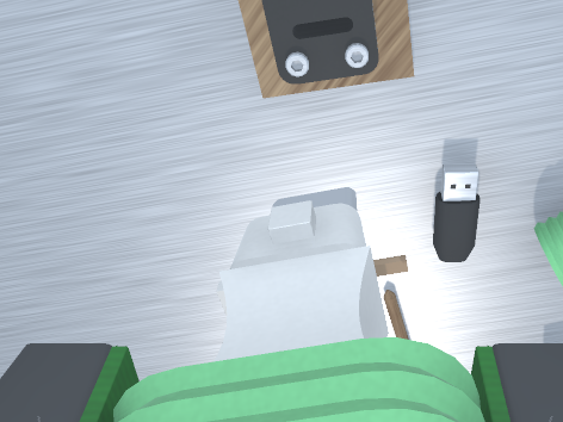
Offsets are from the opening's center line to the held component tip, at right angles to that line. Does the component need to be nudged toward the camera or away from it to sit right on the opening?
Toward it

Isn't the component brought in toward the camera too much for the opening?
No

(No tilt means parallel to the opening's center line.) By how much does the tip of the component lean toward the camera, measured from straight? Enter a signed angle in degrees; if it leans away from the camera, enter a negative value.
-3°

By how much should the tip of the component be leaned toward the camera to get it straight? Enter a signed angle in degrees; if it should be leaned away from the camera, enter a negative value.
3°

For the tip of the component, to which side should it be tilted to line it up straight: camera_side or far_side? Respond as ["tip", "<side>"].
["tip", "camera_side"]

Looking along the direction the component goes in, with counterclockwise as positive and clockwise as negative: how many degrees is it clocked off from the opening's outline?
2°

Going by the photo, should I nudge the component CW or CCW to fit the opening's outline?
Nudge it 2° CW.

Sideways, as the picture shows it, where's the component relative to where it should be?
Too far right

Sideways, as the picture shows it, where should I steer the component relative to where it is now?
Further left

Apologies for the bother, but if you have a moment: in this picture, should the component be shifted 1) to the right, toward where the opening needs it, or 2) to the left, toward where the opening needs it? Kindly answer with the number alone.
2
